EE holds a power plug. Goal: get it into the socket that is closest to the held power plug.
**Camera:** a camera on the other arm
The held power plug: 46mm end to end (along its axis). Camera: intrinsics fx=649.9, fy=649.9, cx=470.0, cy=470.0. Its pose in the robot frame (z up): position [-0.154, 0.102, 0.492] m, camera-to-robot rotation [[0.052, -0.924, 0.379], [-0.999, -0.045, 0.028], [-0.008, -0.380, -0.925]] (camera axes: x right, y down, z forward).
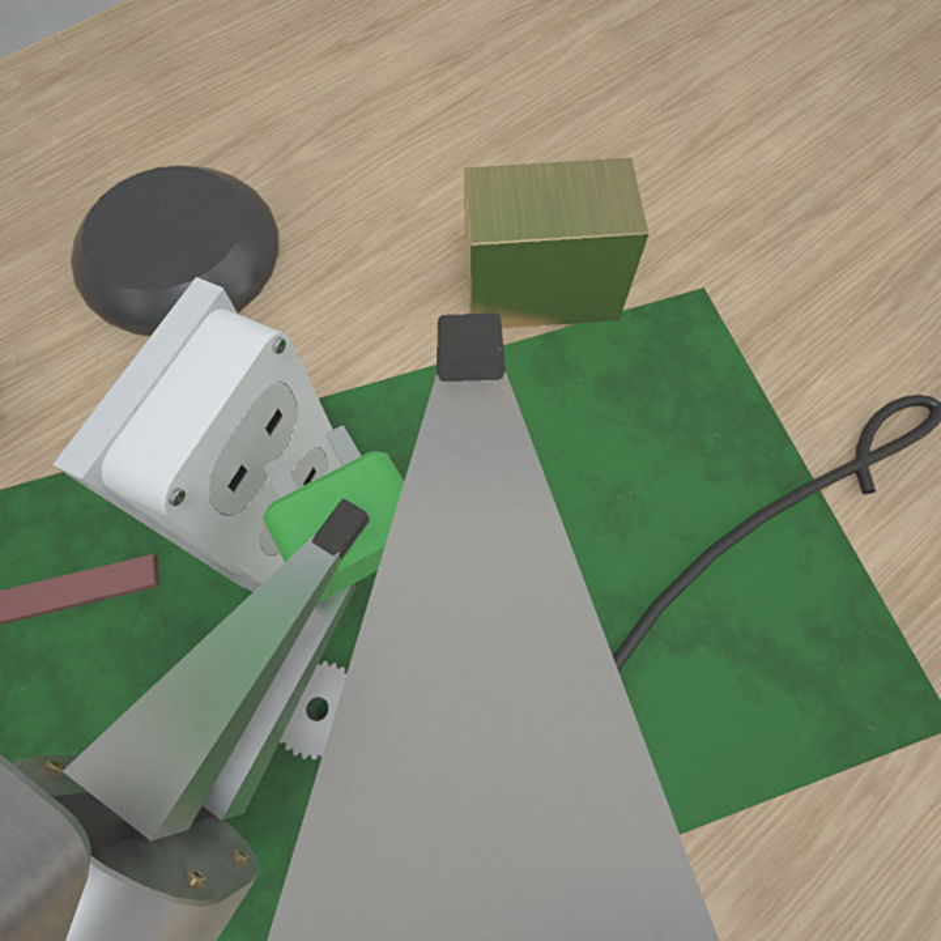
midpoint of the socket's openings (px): (256, 449)
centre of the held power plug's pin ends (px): (304, 447)
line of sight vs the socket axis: 63°
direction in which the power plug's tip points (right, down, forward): [-0.52, -0.79, 0.33]
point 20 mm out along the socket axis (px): (309, 473)
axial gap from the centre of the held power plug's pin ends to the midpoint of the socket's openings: 14 mm
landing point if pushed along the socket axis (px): (268, 431)
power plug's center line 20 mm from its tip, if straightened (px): (358, 470)
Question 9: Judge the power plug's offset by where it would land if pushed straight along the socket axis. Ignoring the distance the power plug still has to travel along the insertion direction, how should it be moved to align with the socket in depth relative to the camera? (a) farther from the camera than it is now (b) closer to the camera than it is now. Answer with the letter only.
b
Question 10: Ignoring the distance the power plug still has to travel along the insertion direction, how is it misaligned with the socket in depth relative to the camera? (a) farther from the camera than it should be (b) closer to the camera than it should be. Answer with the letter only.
a
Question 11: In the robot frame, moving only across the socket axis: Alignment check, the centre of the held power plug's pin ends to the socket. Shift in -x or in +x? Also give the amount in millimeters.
7 mm -x
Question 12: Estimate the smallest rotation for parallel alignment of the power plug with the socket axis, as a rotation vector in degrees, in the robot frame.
[0, 0, 34]
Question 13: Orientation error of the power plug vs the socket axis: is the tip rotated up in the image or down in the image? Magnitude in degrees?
33° up
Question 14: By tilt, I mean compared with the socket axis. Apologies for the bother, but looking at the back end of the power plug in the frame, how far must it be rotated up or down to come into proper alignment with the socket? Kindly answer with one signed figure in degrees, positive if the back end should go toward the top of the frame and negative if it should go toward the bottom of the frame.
+33°
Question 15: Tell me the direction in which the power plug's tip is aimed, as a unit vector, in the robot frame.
[0.83, 0.56, 0.00]
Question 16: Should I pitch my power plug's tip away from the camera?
No.
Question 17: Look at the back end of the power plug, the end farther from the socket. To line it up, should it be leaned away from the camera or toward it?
Away
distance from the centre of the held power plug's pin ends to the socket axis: 7 mm
